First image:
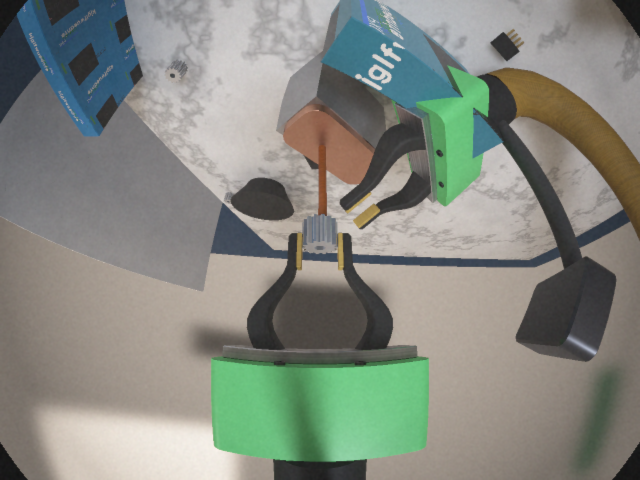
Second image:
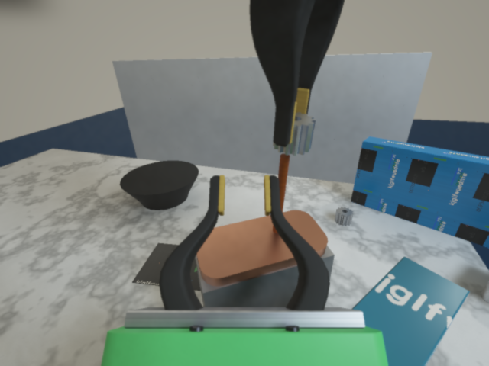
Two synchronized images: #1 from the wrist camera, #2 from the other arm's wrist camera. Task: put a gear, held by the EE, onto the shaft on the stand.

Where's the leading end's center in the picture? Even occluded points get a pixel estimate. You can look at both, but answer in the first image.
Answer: [320, 222]
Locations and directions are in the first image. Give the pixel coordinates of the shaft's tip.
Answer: [322, 216]
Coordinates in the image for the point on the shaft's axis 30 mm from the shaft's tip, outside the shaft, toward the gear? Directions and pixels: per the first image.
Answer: [322, 266]
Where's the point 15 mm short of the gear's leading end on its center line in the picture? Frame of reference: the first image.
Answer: [320, 247]
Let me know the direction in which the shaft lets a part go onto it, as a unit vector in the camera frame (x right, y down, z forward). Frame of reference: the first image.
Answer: [0.00, -0.92, 0.40]
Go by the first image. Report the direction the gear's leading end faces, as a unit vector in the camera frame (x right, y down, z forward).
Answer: [0.00, -0.92, 0.40]
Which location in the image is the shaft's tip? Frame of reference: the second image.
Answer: [285, 155]
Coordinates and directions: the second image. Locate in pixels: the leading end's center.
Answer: [291, 146]
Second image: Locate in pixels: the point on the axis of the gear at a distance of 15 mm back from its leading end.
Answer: [295, 119]
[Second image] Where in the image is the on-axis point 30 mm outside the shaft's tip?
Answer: [291, 99]
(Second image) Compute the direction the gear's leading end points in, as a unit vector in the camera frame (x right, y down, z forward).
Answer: [-0.01, 0.81, 0.58]
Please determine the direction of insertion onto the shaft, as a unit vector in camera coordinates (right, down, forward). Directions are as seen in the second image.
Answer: [-0.01, 0.81, 0.58]
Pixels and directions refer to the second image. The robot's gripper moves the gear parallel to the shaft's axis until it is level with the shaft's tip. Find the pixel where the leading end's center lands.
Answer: [290, 155]
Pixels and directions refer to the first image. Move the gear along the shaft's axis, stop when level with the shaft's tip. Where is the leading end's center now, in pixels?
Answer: [320, 214]
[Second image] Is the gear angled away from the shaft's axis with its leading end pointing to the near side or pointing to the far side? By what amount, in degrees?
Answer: 0°
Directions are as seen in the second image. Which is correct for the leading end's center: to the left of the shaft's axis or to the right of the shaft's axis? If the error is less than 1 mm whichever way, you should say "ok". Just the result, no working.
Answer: Right
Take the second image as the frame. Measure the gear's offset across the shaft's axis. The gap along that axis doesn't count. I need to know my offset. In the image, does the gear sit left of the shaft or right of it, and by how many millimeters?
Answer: Right of it, 2.8 mm
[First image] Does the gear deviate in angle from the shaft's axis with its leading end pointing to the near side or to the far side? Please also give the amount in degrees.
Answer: 0°
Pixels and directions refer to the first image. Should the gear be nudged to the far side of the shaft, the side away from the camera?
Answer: Yes
